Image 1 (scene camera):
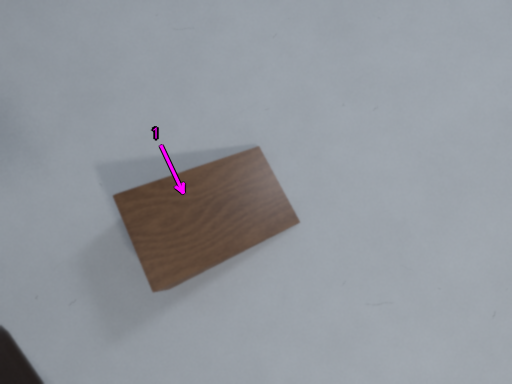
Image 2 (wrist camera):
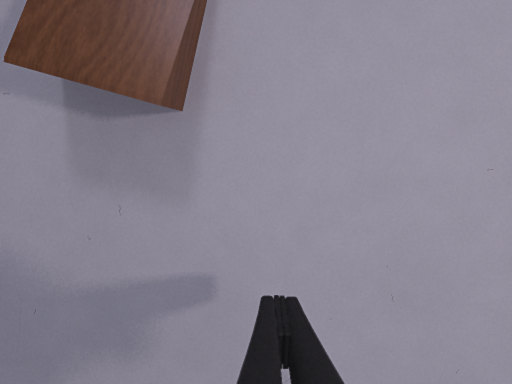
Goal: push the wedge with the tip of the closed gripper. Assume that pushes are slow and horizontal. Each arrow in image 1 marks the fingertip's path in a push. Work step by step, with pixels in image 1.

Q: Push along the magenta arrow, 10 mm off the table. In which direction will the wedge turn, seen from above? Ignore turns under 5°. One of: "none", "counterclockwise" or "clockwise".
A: Center of mass: (195, 221)
Path: (161, 146) to (183, 192)
The line of the push goes through the center of mass.
That leaves almost no lever to turn it.
Answer: none
